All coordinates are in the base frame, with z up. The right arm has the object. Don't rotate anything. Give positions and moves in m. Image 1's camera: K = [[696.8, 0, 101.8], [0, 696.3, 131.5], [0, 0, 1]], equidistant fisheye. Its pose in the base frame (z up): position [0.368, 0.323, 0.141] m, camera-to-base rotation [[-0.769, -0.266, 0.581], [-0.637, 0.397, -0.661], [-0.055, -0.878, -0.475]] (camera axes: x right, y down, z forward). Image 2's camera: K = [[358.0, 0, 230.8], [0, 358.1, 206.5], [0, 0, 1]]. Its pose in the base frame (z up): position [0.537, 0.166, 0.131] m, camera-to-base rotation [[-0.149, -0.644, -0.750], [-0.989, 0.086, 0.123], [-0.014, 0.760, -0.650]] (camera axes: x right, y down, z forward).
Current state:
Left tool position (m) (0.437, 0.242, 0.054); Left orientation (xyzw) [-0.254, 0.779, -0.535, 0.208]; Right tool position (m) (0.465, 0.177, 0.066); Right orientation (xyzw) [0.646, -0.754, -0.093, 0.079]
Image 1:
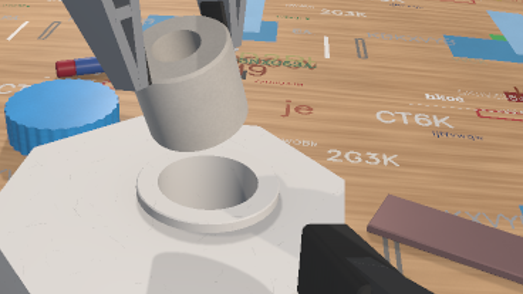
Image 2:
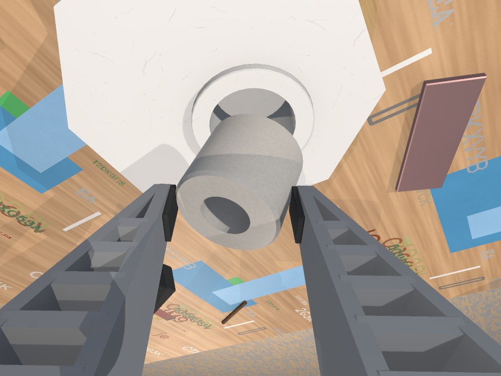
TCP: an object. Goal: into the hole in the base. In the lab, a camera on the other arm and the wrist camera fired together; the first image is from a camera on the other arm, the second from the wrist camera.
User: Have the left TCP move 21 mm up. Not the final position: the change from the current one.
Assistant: (0.000, 0.000, 0.021)
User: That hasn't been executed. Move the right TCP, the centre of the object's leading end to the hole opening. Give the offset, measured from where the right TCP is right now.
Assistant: (-0.004, 0.001, -0.021)
